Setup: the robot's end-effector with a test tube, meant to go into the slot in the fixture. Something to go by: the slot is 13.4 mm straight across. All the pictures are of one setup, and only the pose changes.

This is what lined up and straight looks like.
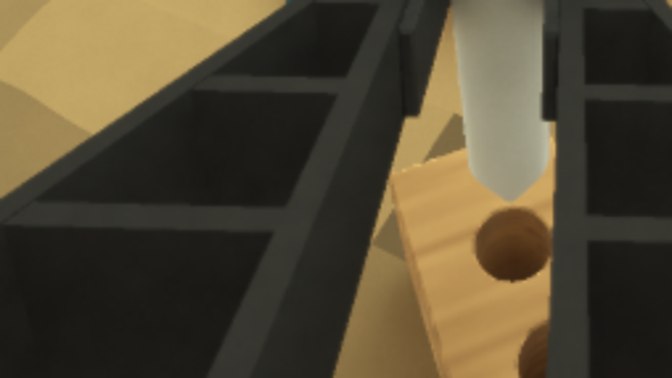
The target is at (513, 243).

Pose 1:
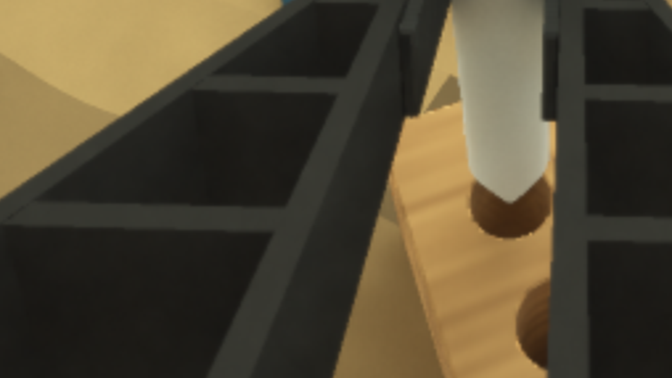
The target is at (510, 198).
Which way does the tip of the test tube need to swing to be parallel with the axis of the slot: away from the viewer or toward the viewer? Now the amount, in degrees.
0 degrees

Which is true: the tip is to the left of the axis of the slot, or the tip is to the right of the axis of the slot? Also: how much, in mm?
0 mm

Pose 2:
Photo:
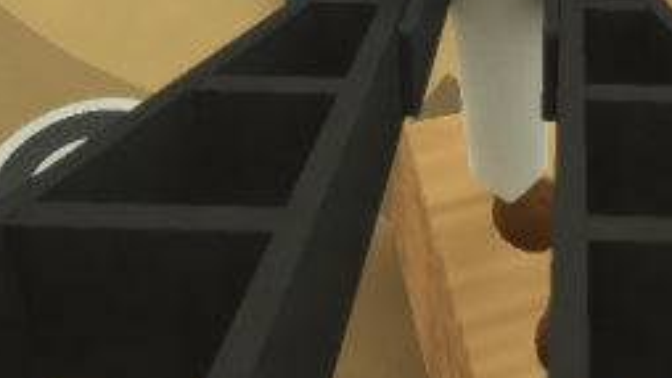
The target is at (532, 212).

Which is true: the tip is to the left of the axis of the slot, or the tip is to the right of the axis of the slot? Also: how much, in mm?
Left, 4 mm

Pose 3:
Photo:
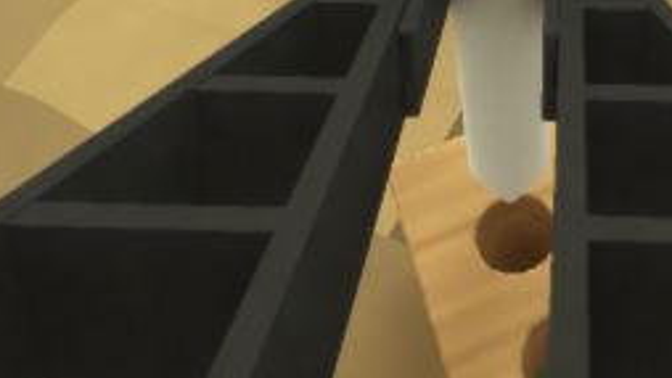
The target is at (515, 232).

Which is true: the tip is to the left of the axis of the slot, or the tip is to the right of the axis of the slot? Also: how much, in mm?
Right, 1 mm

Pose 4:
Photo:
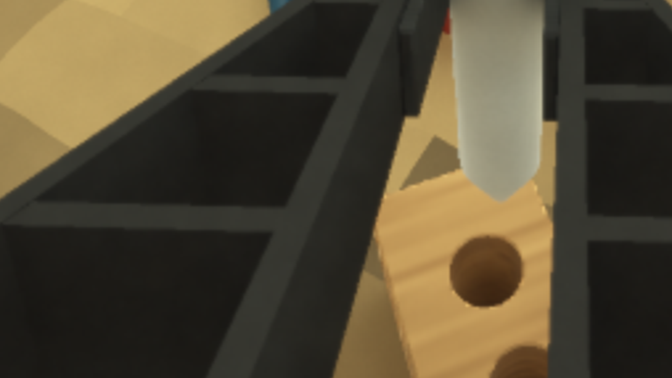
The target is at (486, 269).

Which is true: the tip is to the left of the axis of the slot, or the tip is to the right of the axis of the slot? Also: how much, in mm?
Right, 3 mm

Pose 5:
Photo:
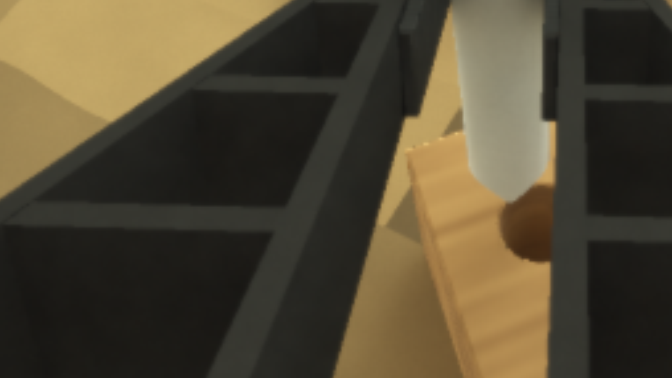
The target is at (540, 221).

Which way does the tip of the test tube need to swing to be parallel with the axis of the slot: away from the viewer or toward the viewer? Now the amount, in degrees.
0 degrees

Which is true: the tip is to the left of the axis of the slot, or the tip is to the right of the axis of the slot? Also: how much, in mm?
Left, 5 mm

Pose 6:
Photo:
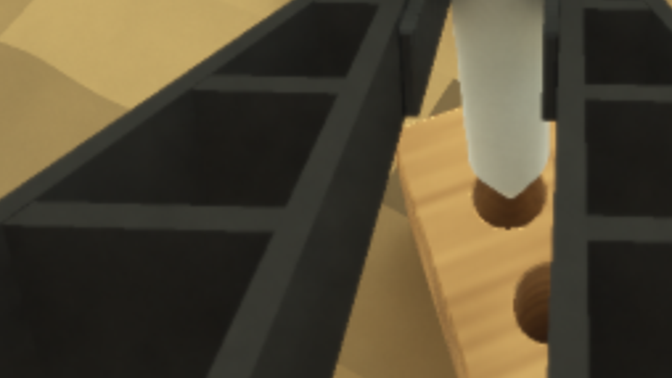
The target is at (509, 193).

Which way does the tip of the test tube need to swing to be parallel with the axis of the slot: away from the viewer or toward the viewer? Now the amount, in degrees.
0 degrees

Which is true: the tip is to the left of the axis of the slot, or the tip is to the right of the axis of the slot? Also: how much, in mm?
0 mm

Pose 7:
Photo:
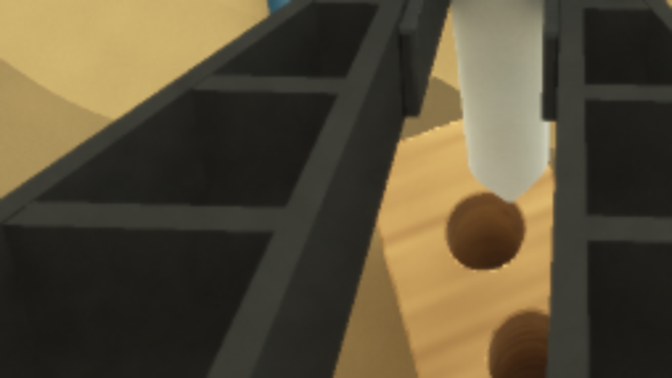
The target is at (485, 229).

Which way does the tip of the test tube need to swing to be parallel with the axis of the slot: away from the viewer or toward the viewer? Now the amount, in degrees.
Away, 6 degrees

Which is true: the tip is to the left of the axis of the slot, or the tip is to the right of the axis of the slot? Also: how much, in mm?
Right, 5 mm
